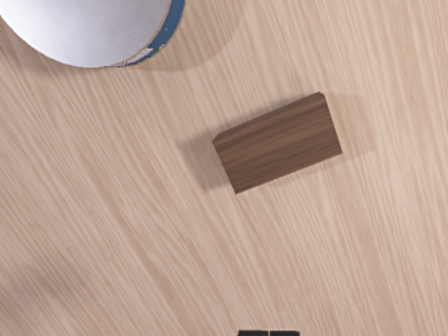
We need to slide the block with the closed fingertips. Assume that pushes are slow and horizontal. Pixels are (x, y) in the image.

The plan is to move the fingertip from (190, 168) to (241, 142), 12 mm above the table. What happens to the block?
It slides, and turns clockwise by about 15° (seen from above).

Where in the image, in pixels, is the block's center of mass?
(277, 142)

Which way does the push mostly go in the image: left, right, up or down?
right
